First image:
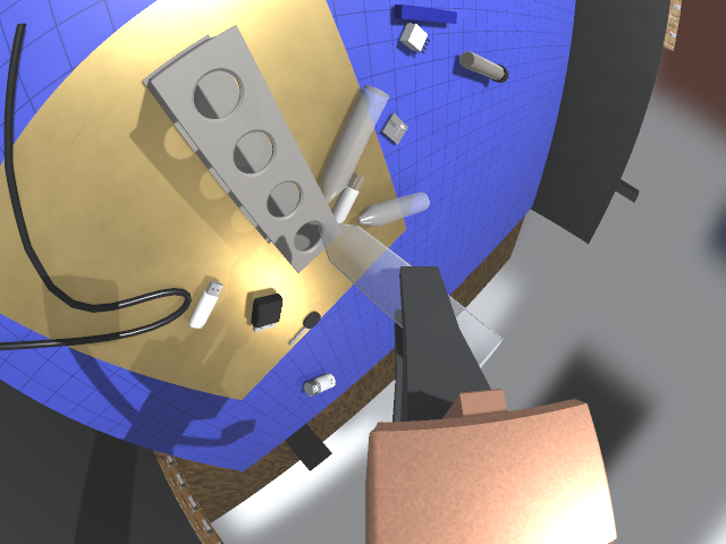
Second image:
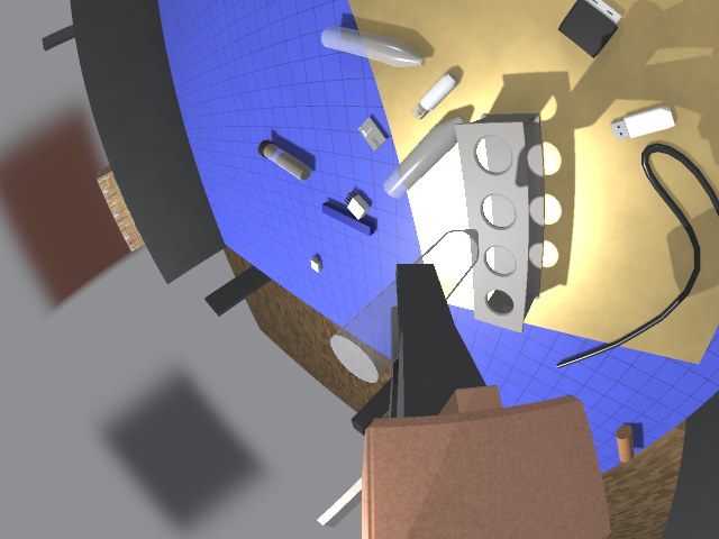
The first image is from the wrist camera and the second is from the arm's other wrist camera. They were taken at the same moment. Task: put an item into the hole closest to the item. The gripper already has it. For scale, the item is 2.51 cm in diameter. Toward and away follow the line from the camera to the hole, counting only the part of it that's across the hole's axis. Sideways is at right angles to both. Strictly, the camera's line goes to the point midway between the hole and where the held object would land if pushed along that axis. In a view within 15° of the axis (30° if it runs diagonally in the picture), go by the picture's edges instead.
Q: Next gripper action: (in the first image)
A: Tilt the item's rear end 2 deg up in the image, pivoting on its tip. Move the item 1.6 mm down in the image and 2.1 mm towards the camera. Then guide it straight in.
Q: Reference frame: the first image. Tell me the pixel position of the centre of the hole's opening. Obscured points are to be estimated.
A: [285, 201]
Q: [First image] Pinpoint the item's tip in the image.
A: [322, 225]
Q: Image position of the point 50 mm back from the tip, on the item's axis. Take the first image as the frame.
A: [381, 274]
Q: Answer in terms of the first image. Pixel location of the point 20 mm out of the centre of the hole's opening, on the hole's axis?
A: [301, 213]
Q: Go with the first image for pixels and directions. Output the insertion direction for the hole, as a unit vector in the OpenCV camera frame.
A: [-0.67, -0.53, 0.52]
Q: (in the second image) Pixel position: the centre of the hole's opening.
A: [497, 212]
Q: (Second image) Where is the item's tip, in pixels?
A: [473, 233]
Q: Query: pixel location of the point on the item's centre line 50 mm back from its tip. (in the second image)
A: [436, 274]
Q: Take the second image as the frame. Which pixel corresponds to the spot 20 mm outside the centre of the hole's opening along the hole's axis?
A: [488, 223]
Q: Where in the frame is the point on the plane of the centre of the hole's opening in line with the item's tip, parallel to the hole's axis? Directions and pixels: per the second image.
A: [495, 209]
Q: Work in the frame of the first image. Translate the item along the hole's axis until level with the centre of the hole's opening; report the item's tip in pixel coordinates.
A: [288, 200]
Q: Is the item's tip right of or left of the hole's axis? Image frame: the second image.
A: Left
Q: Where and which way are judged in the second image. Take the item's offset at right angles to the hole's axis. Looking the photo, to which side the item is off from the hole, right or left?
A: Left
